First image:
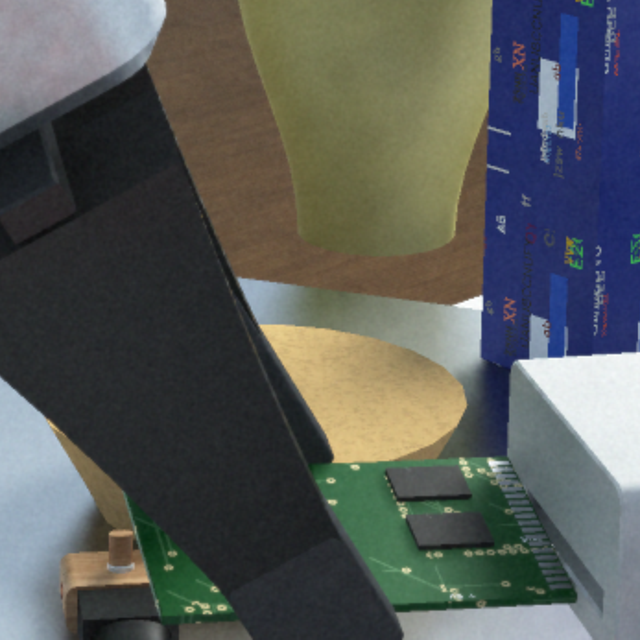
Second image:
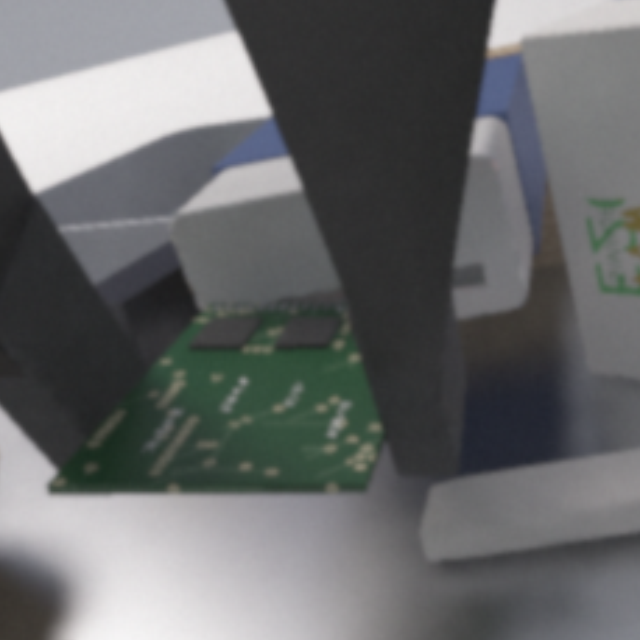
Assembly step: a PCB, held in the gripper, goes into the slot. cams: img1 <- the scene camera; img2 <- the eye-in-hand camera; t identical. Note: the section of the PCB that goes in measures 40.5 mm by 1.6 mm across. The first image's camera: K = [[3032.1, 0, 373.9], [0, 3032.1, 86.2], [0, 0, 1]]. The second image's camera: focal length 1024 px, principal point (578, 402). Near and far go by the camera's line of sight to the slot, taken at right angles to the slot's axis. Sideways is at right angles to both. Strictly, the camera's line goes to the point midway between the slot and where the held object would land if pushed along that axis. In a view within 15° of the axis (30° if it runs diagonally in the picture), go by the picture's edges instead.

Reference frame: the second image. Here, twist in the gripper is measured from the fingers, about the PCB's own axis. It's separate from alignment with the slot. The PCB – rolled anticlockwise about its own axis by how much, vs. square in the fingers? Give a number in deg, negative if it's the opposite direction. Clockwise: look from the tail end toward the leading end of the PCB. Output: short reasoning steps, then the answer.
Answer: Across its leading end, its midline runs from (211, 307) to (428, 306)
Square in the fingers, that would run from (211, 307) to (428, 306)
So it's rolled about 0°
So: 0
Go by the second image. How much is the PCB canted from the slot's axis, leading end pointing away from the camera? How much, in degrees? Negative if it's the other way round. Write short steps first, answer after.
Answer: If it were straight, the PCB would be seen about 26° from end-on
It's seen about 24° from end-on
Its tail end leans 26 - 24 = 2° nearer to the camera, so its leading end points further from the camera
So: 2
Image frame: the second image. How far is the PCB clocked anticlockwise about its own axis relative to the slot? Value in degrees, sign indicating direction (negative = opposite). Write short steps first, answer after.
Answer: Across its leading end, its midline runs from (211, 307) to (428, 306)
Matched to the slot, that would run from (216, 326) to (424, 287)
So it's rolled about 11° clockwise
So: -11
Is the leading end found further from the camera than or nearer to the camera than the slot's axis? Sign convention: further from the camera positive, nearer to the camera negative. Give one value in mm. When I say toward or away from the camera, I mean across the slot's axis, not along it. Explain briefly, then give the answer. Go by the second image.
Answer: The second image: leading end at (320, 307), slot at (371, 294)
The first image: leading end at (541, 527), slot at (561, 549)
Let g be the gap along the axis, d the offset away from the second image's camera, and s the offset to the right in the second image
s ≈ -7.3 mm
In the second image it looks 6.1 mm out along the axis: 0.41 g + 0.91 d + 0.04 s = 6.1
In the first image it looks 2.9 mm out along the axis: 0.96 g + 0.26 d - 0.12 s = 2.9
Solving: g = 0.2 mm, d = 6.9 mm
So: 6.9
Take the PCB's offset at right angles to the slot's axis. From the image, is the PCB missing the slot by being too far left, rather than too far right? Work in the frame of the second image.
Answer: Yes
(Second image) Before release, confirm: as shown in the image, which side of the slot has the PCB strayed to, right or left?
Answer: Left
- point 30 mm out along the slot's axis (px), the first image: (380, 563)
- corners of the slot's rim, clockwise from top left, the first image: (524, 487), (602, 592), (601, 616), (523, 509)
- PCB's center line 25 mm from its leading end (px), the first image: (394, 533)
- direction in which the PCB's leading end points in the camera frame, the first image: [0.97, -0.01, 0.26]
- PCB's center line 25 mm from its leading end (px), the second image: (287, 359)
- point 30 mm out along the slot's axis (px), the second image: (338, 365)
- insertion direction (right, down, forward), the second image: [0.00, -0.47, 0.88]
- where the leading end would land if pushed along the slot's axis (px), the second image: (320, 306)
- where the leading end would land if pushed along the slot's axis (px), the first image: (543, 527)
